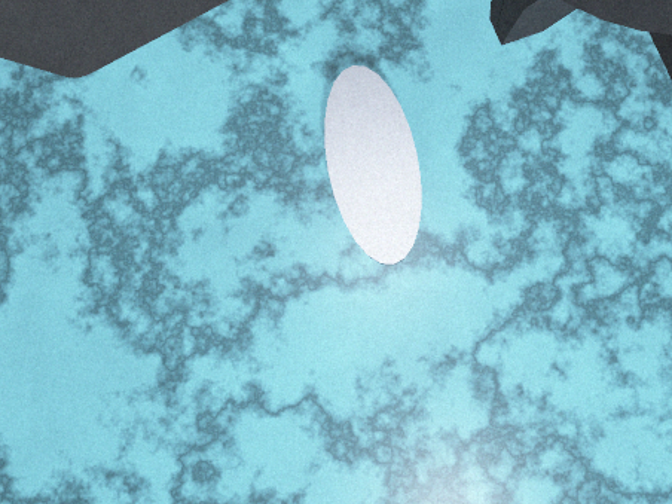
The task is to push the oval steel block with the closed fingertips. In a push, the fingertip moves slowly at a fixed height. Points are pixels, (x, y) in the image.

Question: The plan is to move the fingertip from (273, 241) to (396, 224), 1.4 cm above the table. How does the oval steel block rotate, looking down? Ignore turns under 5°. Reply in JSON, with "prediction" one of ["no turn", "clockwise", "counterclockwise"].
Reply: {"prediction": "counterclockwise"}
